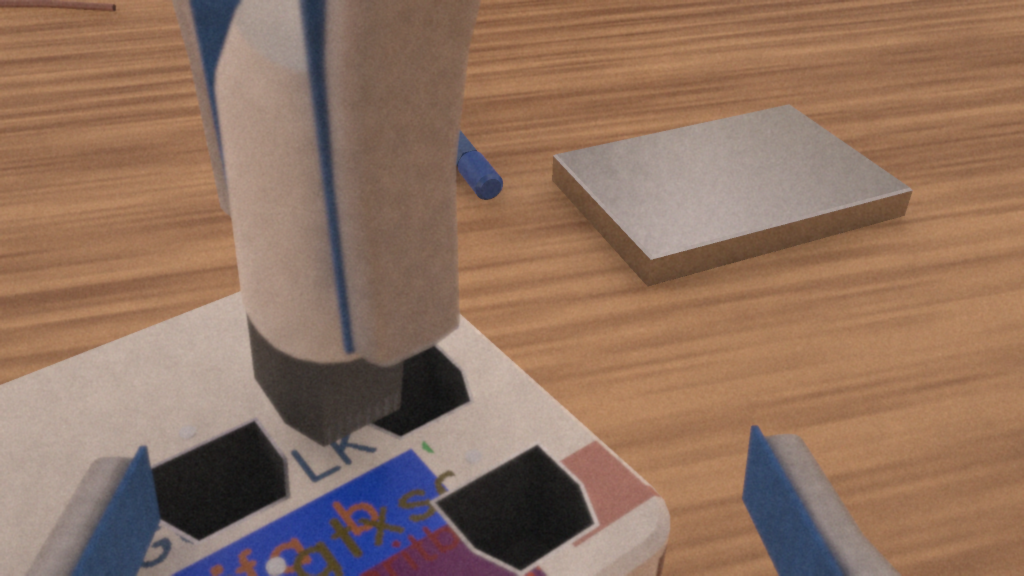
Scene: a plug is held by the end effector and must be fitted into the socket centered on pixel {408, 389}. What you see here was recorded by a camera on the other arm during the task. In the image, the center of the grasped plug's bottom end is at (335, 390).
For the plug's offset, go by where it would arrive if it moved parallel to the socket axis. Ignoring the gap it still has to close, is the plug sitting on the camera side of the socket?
Yes
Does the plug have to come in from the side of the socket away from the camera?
No
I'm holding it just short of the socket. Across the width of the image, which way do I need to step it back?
To the right.
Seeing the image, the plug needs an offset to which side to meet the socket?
The right
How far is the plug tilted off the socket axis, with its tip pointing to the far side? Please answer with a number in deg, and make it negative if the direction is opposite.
11
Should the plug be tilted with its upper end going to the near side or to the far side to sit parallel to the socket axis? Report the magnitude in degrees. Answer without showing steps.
11° to the far side
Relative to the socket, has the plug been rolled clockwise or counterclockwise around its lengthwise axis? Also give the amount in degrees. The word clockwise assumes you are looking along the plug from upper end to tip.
0°
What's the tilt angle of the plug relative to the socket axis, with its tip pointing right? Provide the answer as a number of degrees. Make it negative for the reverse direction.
-5
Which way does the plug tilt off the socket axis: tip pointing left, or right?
left
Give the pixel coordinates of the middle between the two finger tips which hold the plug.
(332, 274)
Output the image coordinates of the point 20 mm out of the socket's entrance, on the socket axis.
(398, 263)
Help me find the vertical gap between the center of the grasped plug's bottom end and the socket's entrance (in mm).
6.3
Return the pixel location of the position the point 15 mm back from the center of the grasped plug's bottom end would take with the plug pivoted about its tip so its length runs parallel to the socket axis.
(321, 290)
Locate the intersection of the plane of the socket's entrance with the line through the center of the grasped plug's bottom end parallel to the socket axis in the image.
(340, 427)
